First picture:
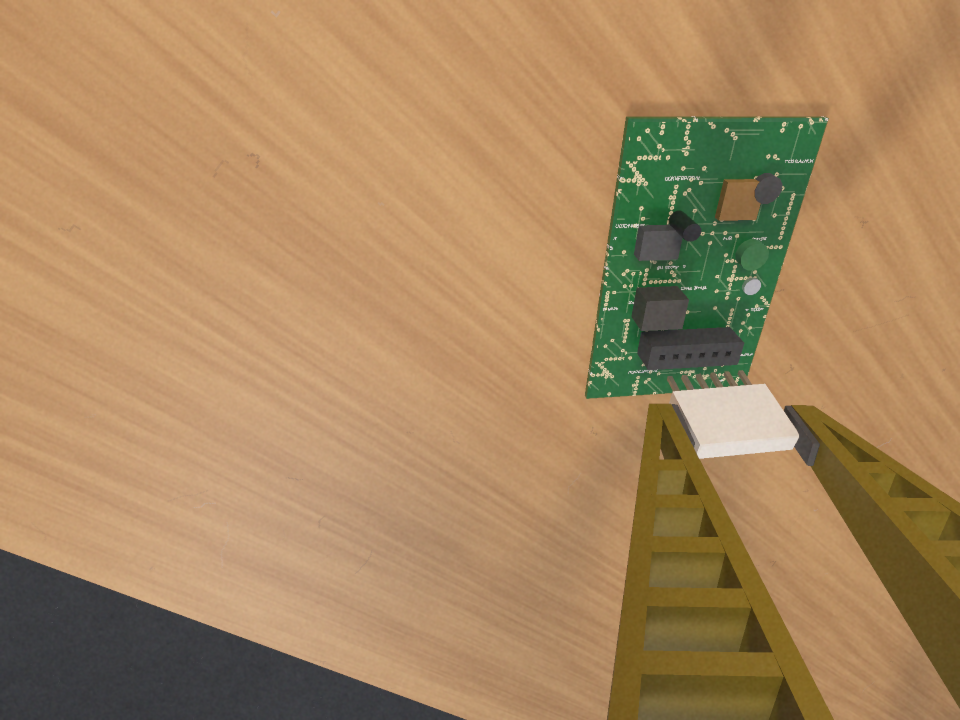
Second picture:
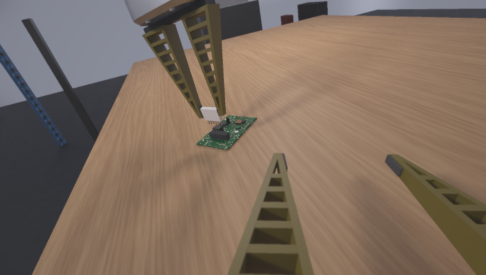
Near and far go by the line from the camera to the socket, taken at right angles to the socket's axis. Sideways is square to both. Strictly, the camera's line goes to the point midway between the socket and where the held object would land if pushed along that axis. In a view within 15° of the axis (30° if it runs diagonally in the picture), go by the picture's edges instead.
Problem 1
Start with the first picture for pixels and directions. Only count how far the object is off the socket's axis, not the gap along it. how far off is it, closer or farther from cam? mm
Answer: closer, 3.0 mm

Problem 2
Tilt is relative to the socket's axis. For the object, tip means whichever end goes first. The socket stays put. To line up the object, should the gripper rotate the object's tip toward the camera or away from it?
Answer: Rotate the tip 6° away from the camera.

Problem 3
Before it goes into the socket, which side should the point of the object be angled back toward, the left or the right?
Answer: It should be angled back toward the left.

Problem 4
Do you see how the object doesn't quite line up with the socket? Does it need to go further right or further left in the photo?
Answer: It needs to go further right.

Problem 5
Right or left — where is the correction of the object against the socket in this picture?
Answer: Right

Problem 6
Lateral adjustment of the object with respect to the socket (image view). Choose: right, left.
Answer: Right
